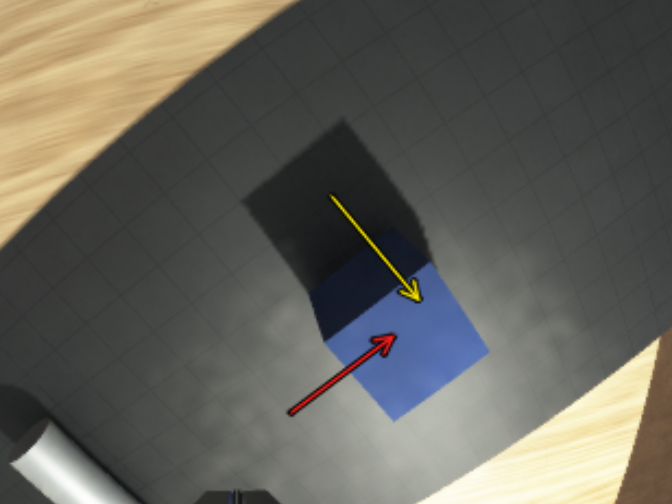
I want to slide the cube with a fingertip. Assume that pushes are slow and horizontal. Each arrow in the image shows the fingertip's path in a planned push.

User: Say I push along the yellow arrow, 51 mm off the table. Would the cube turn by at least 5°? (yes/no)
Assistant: yes
